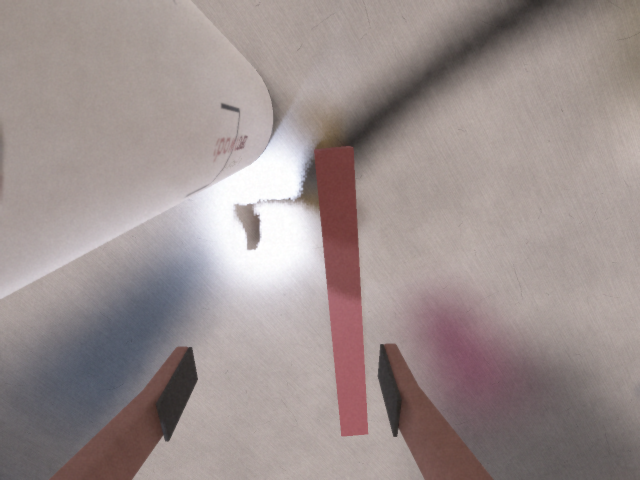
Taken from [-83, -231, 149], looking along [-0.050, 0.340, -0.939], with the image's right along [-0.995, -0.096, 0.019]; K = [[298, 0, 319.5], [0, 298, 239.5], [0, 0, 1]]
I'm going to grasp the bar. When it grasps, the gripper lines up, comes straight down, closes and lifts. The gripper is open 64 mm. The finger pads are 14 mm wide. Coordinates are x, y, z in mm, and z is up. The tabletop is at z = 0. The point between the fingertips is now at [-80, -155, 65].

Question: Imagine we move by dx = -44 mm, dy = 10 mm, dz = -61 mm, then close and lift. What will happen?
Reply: It's held firmly, and lifts cleanly.

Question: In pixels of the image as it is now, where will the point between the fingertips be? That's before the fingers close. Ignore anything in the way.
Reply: [374, 302]
